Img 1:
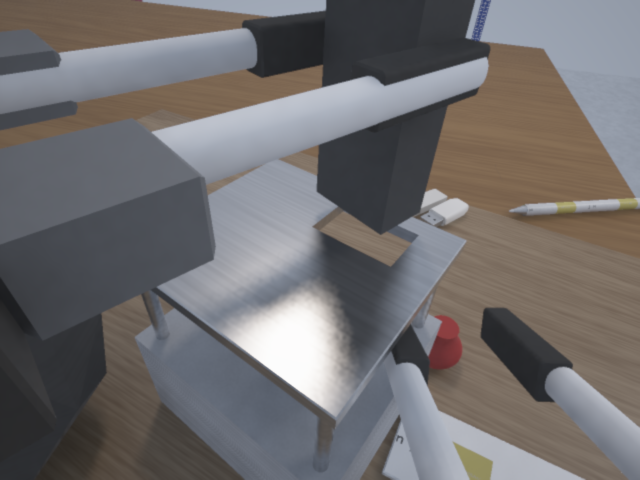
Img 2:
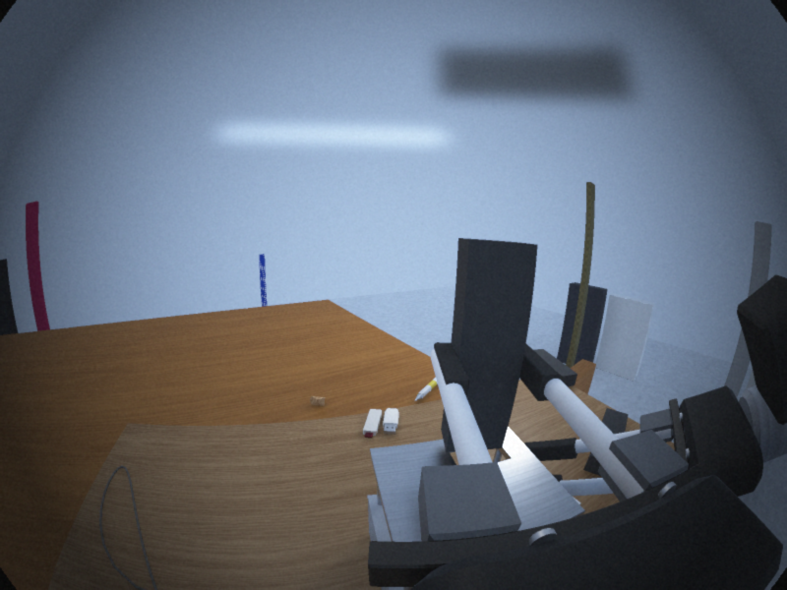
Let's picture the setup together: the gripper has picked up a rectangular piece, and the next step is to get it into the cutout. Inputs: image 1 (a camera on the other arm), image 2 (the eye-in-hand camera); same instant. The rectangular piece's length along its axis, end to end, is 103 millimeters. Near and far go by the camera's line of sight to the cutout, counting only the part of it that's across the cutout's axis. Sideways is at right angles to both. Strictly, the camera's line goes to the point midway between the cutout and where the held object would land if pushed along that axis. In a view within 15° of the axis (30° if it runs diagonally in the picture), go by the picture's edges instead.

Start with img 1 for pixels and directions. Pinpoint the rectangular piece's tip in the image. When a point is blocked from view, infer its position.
(366, 201)

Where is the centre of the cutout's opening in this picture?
(365, 231)

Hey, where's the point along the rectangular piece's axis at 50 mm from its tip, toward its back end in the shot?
(391, 43)

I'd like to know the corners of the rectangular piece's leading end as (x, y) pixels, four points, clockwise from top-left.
(316, 191), (355, 174), (420, 212), (380, 235)

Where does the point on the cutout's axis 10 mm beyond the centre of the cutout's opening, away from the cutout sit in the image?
(369, 206)

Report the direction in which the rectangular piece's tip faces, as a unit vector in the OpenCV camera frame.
[-0.05, 0.76, 0.64]

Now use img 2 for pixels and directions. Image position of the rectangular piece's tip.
(470, 439)

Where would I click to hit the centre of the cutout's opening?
(479, 453)

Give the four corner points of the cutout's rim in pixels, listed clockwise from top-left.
(446, 447), (495, 437), (512, 458), (460, 471)

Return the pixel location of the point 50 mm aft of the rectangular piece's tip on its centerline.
(485, 355)

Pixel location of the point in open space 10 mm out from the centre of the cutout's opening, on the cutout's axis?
(482, 440)

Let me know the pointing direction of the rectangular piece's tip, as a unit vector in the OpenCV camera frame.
[-0.03, 0.98, 0.21]

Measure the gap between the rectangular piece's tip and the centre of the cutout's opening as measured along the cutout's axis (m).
0.0073 m

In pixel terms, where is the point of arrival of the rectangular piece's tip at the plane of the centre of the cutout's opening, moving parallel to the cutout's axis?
(468, 448)

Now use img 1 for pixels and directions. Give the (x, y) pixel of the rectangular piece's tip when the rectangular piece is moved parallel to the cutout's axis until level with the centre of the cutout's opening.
(364, 218)

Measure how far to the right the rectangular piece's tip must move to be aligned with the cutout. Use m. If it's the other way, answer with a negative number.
+0.0010

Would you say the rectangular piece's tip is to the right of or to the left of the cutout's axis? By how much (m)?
left, 0.0010 m

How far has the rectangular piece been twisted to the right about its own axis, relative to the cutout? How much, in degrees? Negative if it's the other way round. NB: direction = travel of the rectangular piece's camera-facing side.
-12.3

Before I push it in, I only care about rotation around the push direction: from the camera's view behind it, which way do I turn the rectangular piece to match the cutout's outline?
Counterclockwise

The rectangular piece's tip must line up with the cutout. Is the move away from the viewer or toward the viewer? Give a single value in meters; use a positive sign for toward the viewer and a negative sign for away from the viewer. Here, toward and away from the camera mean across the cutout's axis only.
+0.0068

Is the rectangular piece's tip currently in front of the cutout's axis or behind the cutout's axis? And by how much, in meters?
behind, 0.0068 m
